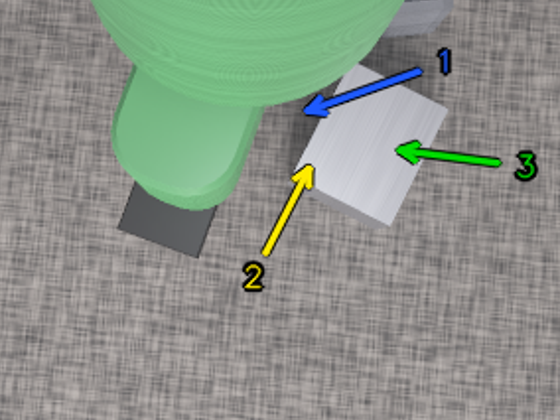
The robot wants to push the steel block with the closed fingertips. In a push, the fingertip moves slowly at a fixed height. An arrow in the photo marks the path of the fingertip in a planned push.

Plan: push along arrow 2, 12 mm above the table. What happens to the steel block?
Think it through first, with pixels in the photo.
The push goes from (265, 252) to (309, 168).
In the photo, it goes mostly up.
The center of mass is at (364, 148).
The push's line passes left of the center of mass.
Pushing up, left of the center of mass, turns it clockwise.
Answer: It slides, and turns clockwise by about 15° (seen from above).
